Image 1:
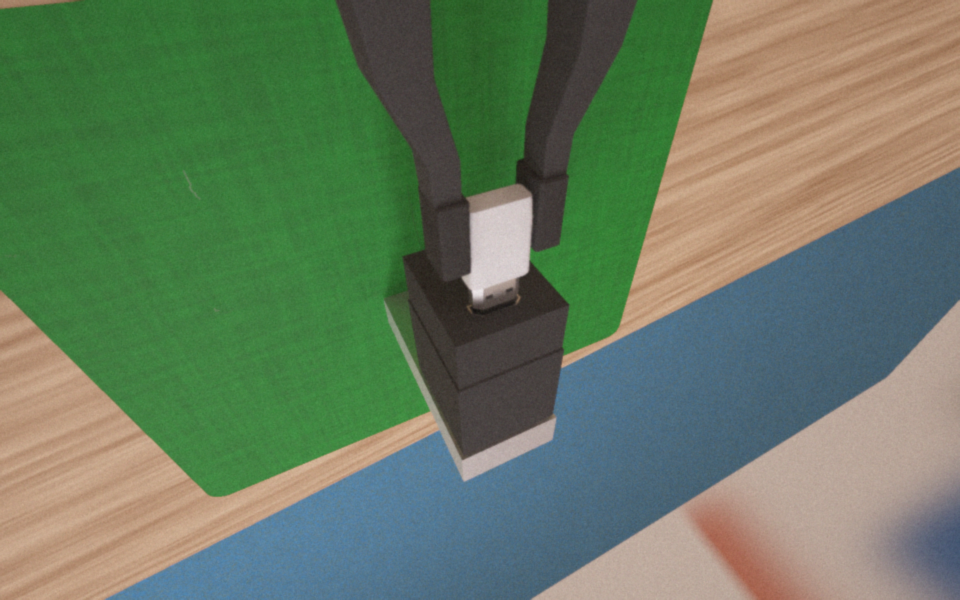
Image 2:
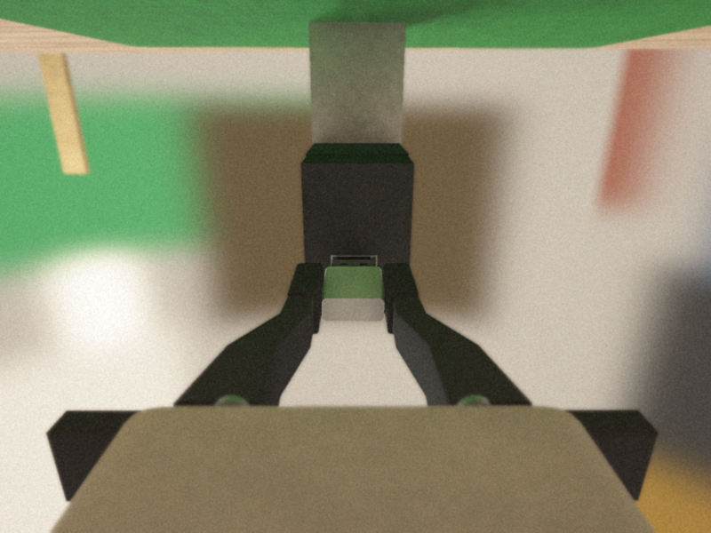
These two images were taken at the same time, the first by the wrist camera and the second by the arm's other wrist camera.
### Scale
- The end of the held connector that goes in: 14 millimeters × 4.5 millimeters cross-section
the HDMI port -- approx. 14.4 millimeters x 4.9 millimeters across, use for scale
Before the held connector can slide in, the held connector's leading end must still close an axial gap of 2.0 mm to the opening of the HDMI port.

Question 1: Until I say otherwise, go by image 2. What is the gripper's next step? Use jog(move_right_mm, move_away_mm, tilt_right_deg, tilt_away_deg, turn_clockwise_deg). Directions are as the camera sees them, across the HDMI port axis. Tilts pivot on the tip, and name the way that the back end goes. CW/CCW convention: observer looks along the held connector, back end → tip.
jog(0.1, -0.1, 0, 0, 0)
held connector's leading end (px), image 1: [495, 299]
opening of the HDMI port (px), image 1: [495, 304]
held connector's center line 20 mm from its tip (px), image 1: [495, 241]
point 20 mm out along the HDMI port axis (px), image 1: [496, 247]
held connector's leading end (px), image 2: [353, 266]
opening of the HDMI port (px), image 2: [354, 263]
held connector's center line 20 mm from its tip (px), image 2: [353, 290]
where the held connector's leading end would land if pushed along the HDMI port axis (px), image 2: [353, 263]
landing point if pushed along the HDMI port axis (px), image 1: [495, 304]
